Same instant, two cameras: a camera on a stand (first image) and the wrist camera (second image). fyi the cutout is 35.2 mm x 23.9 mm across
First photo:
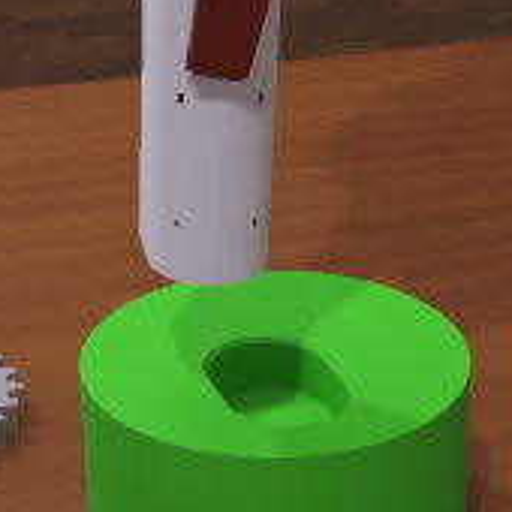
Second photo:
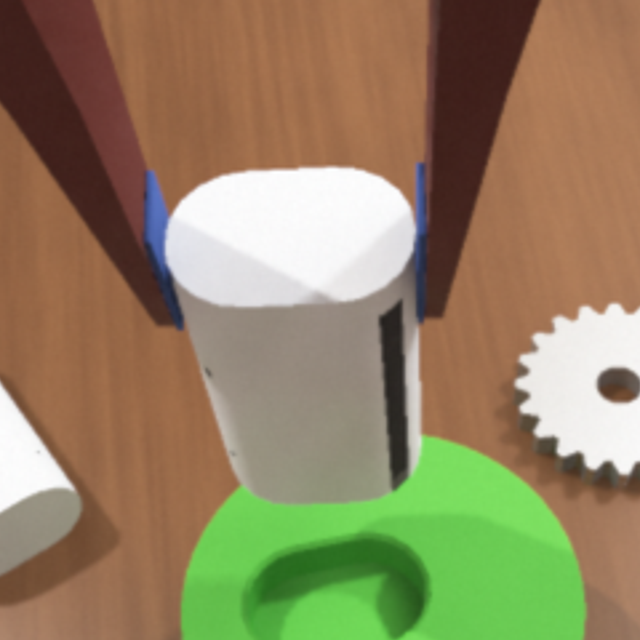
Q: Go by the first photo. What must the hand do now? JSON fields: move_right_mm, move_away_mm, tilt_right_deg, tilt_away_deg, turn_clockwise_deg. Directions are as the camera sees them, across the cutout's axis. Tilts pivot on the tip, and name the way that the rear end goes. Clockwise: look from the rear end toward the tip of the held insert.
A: {"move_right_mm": 13.9, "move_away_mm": 2.3, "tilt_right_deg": -3, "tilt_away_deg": 1, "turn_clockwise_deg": -11}

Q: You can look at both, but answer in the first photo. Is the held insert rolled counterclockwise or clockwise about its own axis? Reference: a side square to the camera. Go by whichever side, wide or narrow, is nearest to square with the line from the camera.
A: counterclockwise

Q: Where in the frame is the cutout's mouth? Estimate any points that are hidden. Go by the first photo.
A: (278, 379)

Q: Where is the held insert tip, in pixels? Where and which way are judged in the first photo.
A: (202, 244)

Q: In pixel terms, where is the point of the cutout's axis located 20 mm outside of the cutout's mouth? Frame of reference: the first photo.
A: (276, 288)

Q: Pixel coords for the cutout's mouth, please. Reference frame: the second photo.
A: (336, 596)

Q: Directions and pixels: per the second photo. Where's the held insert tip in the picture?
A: (325, 447)

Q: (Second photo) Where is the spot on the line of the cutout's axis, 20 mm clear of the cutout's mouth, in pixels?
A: (329, 546)

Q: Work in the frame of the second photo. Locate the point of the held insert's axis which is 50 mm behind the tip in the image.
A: (294, 266)

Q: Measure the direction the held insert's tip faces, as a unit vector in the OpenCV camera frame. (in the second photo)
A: [0.05, 0.40, 0.92]

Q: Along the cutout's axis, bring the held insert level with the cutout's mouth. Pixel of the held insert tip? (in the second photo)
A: (335, 532)

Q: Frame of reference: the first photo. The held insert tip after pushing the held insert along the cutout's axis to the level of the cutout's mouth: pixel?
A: (207, 386)

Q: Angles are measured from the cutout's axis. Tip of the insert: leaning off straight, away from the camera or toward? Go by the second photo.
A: Away

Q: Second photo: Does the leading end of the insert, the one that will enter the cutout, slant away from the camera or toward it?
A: away
